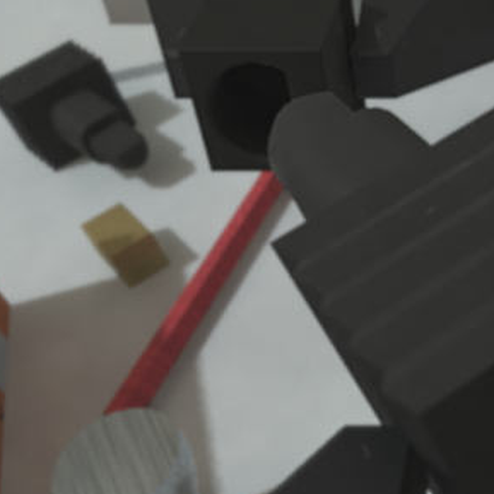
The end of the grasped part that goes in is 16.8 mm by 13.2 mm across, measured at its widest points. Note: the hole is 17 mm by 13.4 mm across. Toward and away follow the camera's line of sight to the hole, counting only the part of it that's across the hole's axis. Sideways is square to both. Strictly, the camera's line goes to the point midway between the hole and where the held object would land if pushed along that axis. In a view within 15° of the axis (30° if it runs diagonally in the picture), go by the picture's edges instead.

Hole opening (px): (262, 114)
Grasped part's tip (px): (308, 131)
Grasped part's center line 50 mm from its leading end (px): (477, 304)
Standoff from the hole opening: 8.2 mm
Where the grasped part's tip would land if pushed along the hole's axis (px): (317, 106)
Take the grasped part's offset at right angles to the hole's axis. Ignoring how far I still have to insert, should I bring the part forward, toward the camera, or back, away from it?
I should bring it back.
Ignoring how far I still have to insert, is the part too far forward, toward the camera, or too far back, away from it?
It's too far forward.
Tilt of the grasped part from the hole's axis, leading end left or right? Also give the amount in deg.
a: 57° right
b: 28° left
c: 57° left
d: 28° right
b
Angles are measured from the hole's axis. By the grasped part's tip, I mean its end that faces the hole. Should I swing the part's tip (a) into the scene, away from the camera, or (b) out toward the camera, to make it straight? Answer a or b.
b
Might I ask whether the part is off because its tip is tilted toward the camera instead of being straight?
No
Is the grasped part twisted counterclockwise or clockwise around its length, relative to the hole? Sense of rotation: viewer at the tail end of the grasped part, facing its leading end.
Counterclockwise
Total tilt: 33°
